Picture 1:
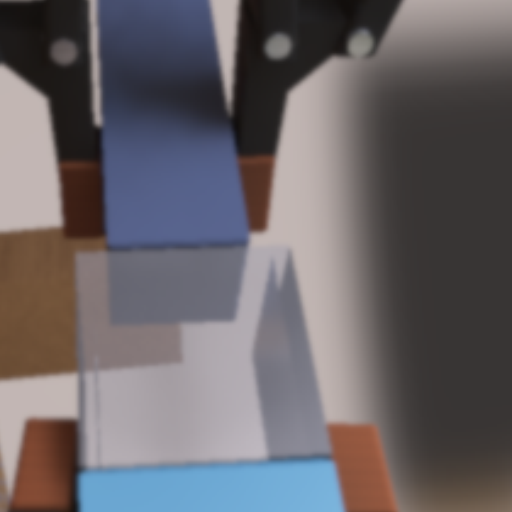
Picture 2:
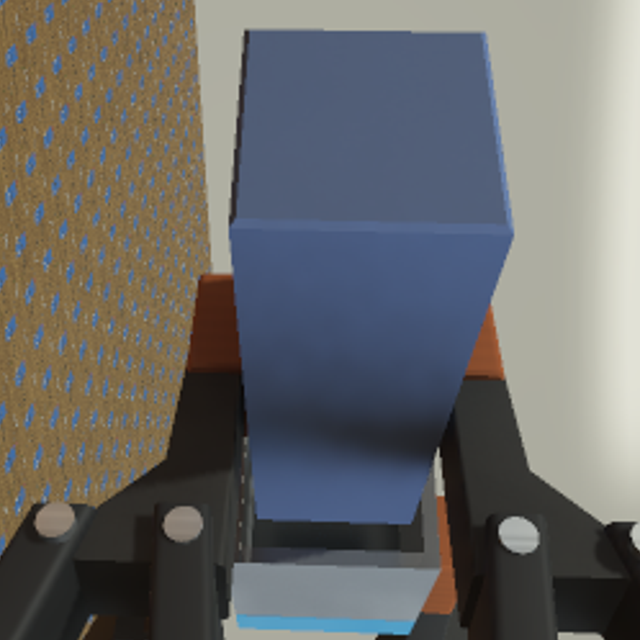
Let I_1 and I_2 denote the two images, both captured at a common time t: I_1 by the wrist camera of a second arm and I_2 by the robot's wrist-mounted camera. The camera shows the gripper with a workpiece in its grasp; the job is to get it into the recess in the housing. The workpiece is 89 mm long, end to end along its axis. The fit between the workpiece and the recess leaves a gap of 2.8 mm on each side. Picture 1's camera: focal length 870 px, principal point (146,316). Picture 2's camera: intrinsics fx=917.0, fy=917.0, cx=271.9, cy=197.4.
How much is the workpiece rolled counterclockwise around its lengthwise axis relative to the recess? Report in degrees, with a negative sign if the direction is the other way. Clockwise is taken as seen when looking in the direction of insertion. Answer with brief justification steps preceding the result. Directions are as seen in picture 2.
Across its tip, its midline runs from (264,446) to (403,450)
Matched to the recess, that would run from (264,446) to (403,450)
So it's rolled about 0°
=> 0
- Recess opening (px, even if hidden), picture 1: (178,311)
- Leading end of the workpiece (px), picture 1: (176,287)
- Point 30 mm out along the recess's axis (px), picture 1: (166,194)
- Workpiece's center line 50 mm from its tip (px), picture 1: (158,109)
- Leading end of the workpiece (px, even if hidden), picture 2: (333,448)
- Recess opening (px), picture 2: (332,460)
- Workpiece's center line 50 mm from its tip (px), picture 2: (347,310)
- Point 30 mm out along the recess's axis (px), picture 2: (339,390)
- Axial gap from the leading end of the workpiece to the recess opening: 5.7 mm
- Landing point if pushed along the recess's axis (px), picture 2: (332,460)
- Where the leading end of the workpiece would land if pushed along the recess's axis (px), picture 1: (178,311)
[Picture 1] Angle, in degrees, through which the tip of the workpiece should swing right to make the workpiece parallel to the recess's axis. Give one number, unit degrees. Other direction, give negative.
0
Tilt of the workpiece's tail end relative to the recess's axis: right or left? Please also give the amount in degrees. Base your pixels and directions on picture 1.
0°
